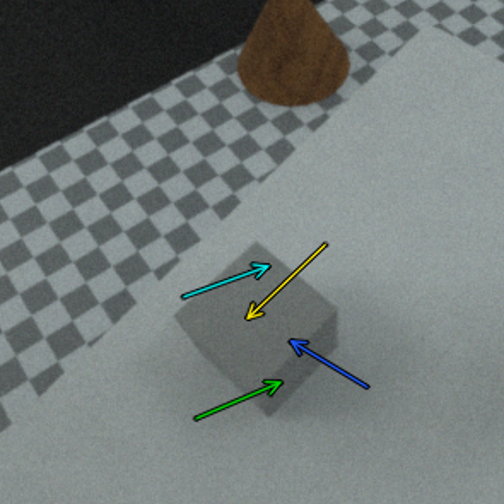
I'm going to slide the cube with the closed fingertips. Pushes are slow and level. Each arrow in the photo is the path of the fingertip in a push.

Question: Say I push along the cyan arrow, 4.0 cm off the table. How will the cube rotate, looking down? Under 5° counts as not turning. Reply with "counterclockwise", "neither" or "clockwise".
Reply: clockwise

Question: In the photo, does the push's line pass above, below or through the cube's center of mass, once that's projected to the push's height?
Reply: Above it

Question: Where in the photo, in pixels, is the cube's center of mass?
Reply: (262, 332)

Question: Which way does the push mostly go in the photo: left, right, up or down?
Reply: right

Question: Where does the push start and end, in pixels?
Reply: From (183, 296) to (267, 266)
